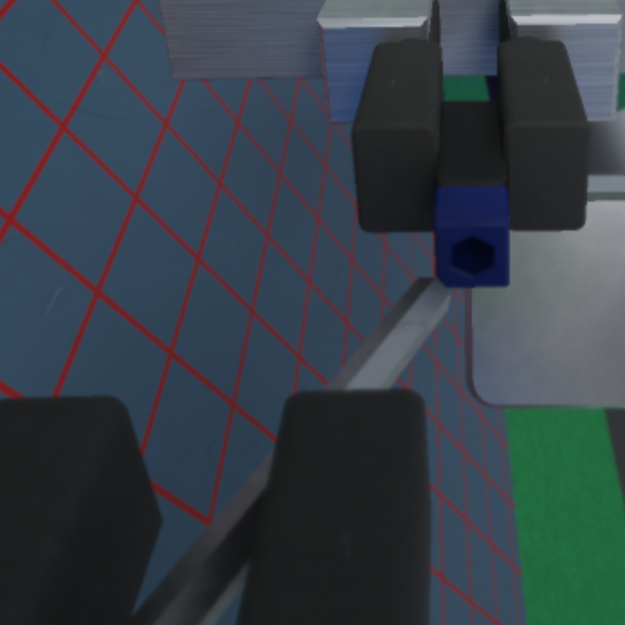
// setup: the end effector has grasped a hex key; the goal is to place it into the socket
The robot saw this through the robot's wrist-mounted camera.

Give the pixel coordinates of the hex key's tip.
[434, 291]

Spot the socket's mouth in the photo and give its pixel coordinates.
[472, 257]

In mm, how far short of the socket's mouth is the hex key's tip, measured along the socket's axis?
0.9 mm

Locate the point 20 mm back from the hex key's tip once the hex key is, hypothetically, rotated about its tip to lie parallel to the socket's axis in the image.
[423, 478]

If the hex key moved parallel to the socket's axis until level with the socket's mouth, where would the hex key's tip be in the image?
[434, 285]

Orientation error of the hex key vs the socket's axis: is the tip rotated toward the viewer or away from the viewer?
Away

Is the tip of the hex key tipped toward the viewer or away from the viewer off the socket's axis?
Away

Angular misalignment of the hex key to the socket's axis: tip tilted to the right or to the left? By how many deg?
Right, 26 degrees

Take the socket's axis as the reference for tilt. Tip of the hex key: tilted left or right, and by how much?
Right by 26°

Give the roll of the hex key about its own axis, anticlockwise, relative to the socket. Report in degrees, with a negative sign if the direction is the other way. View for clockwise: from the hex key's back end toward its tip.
-10

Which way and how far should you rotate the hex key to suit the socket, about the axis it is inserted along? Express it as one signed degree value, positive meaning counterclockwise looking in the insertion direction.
+10°

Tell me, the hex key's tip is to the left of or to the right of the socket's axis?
Left

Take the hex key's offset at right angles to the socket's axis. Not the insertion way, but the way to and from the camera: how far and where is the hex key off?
3.8 mm too far from the camera

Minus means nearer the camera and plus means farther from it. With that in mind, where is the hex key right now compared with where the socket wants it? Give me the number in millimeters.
+3.8 mm

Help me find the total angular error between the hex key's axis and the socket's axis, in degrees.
26 degrees

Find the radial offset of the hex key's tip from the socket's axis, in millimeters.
5.4 mm
